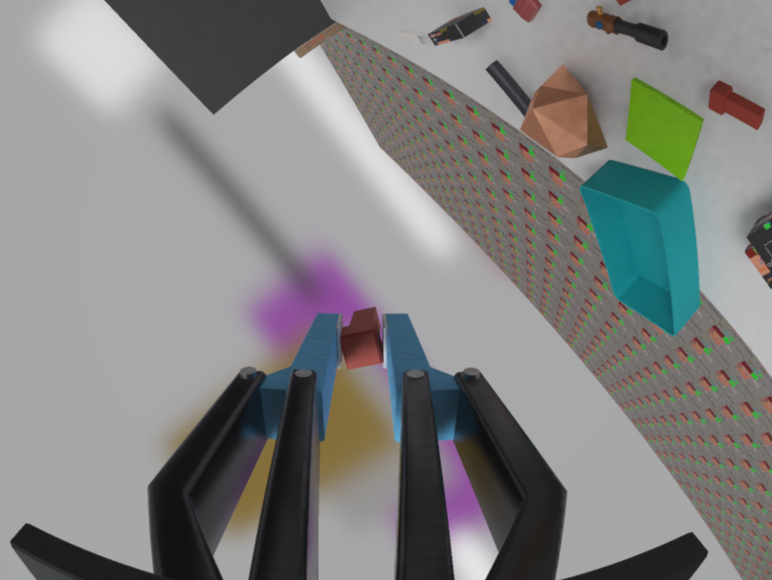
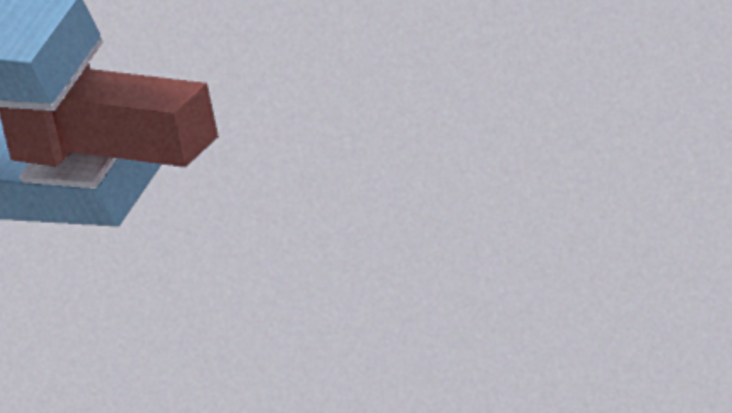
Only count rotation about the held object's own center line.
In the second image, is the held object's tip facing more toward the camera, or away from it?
toward

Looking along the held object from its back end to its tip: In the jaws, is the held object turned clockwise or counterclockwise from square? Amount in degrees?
14° counterclockwise

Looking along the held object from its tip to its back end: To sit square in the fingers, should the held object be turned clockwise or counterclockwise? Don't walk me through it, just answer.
counterclockwise

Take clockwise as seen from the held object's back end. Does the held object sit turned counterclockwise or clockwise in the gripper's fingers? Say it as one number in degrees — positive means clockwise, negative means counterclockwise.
-14
